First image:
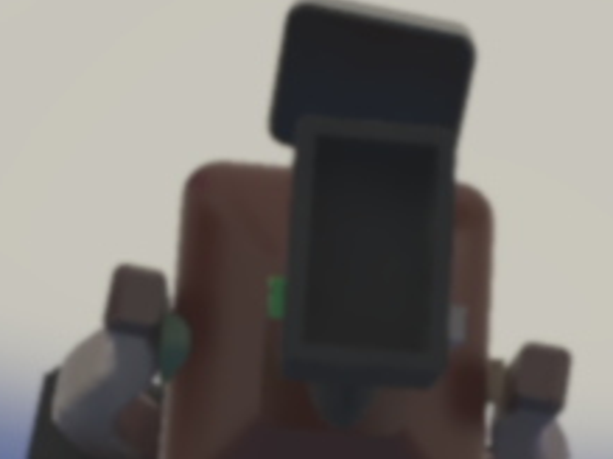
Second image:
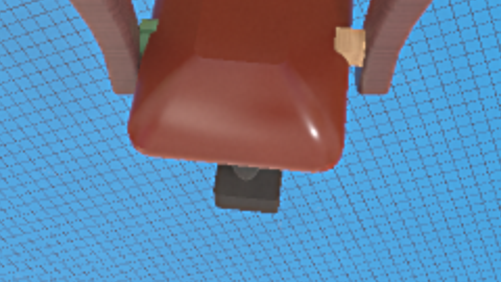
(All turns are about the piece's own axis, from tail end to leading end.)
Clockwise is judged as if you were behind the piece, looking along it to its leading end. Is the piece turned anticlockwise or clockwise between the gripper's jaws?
clockwise

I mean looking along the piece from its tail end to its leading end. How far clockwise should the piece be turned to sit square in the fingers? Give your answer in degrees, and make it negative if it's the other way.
-6.7

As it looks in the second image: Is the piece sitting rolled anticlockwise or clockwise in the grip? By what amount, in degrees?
clockwise, 6.7°

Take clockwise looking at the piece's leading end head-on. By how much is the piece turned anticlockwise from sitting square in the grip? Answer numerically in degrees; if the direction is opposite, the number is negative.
6.7
